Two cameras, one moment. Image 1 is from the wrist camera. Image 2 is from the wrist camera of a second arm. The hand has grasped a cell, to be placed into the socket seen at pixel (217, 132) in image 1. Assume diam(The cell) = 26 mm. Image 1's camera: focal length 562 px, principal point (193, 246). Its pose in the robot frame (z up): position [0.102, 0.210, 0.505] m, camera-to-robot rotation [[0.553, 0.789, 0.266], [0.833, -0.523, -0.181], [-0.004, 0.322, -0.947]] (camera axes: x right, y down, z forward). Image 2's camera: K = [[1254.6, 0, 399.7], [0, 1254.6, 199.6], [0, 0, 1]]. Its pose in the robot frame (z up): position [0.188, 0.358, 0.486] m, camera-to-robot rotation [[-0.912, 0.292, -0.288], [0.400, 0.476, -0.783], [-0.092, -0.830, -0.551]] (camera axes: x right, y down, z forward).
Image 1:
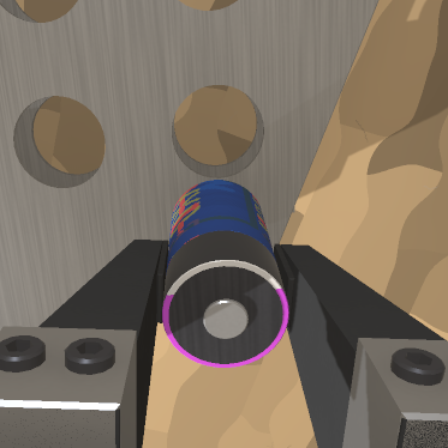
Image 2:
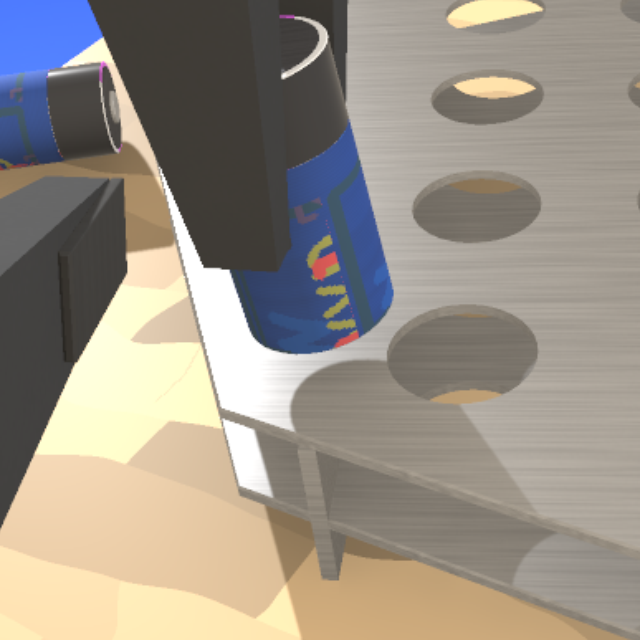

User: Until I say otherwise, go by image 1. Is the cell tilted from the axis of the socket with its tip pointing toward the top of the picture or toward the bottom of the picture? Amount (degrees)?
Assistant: Up, 6 degrees
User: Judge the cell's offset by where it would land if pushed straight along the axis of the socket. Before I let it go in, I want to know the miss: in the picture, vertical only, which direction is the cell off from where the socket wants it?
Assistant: Down
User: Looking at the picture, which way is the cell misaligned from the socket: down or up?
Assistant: Down
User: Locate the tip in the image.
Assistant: (217, 222)
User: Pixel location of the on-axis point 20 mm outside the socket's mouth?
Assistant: (220, 143)
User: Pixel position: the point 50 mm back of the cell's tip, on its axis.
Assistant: (225, 317)
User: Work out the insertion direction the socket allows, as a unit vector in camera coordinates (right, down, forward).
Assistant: [0.00, -0.32, 0.95]
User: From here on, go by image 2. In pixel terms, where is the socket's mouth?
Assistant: (461, 351)
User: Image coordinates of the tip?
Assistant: (321, 306)
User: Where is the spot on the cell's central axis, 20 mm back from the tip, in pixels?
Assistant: (292, 212)
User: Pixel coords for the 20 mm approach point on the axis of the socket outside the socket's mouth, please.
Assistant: (454, 259)
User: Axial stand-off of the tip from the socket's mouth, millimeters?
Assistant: 8.7 mm
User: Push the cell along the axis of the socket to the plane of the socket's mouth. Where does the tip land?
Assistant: (327, 345)
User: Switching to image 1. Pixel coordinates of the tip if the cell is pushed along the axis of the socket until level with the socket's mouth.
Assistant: (216, 214)
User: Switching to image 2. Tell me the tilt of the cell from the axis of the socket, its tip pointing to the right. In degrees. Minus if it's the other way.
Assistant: 6
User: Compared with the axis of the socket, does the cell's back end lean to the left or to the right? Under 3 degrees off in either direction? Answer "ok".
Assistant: Left
